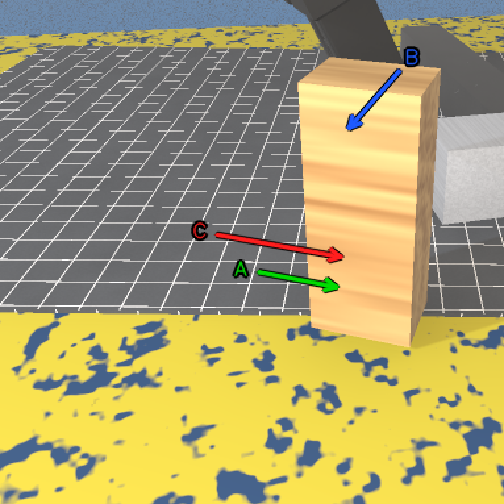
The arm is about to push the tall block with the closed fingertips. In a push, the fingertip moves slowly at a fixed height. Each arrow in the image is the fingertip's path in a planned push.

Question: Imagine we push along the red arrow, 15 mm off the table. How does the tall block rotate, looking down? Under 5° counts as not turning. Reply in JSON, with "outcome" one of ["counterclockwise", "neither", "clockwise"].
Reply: {"outcome": "clockwise"}
